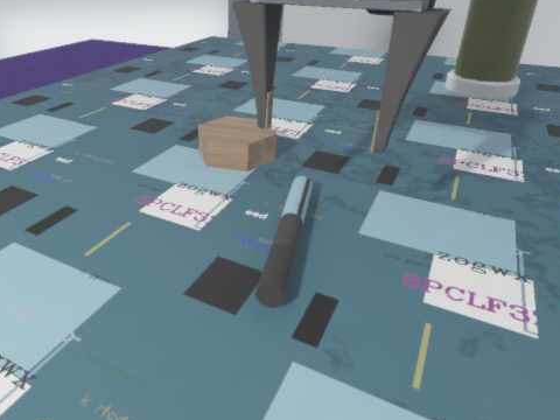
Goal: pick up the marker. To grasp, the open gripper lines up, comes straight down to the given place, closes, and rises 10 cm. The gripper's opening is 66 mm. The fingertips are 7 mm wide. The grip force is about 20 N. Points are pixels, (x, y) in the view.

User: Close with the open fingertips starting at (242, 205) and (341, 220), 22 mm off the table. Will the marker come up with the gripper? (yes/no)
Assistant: no
